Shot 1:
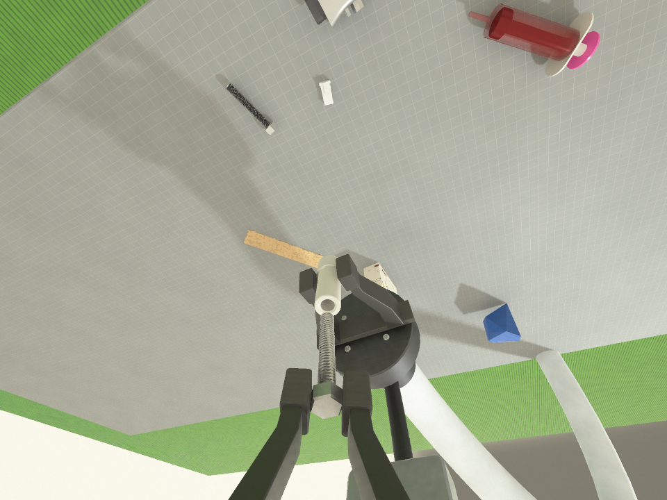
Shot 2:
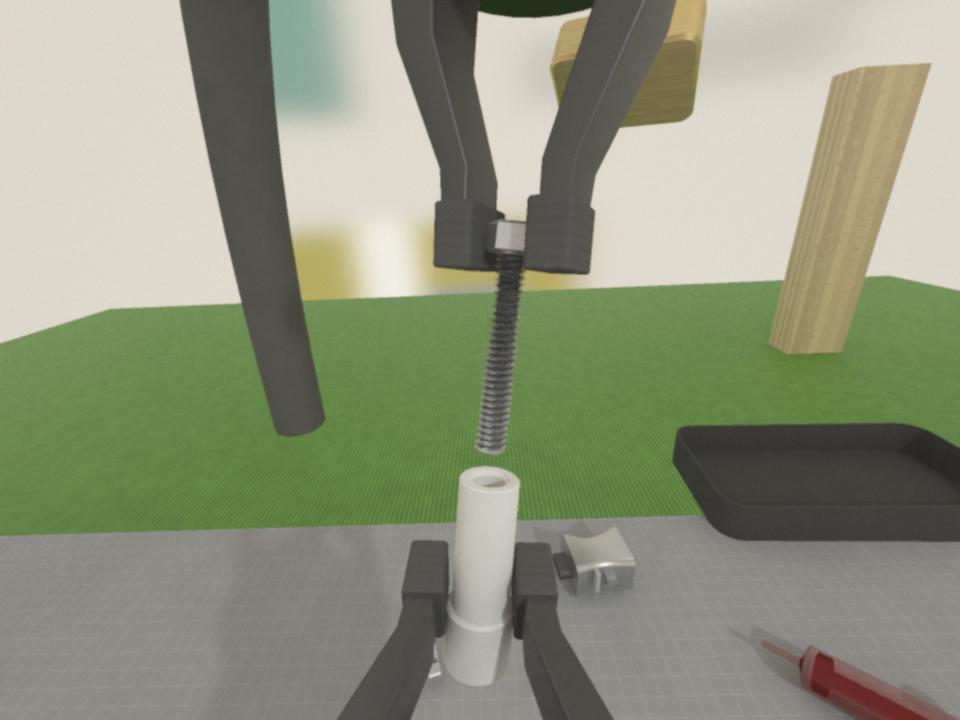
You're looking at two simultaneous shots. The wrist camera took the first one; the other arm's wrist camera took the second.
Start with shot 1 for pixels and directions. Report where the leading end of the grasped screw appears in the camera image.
[327, 317]
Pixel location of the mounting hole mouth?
[327, 306]
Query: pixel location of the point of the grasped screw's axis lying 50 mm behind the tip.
[326, 393]
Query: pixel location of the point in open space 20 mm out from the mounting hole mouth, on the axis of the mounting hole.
[325, 328]
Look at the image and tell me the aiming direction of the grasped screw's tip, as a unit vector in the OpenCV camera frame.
[-0.03, -0.39, 0.92]
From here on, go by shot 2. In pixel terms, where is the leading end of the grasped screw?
[490, 449]
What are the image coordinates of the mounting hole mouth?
[489, 478]
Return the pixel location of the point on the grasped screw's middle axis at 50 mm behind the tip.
[513, 252]
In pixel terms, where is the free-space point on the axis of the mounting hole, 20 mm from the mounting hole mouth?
[495, 404]
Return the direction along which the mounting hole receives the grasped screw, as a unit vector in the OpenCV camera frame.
[-0.07, 0.99, 0.13]
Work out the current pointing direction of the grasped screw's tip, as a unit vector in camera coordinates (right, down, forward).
[-0.11, 0.98, 0.13]
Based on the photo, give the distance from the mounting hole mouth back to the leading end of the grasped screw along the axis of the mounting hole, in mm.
8.5 mm
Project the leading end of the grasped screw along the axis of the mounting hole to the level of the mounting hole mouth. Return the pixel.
[487, 480]
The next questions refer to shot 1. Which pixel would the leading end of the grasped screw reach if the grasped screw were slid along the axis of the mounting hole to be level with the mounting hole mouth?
[327, 308]
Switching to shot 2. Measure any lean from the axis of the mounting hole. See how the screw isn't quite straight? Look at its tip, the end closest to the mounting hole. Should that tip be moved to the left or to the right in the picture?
Right
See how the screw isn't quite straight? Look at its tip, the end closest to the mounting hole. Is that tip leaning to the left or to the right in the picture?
Left
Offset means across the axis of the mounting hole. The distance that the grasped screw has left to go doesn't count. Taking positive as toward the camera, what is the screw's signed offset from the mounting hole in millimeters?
+1.3 mm
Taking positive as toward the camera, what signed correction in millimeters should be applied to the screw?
-1.3 mm
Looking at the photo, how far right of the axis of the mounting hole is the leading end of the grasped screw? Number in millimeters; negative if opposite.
-0.5
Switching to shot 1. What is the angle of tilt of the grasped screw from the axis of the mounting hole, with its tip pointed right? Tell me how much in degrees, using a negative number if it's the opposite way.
-2
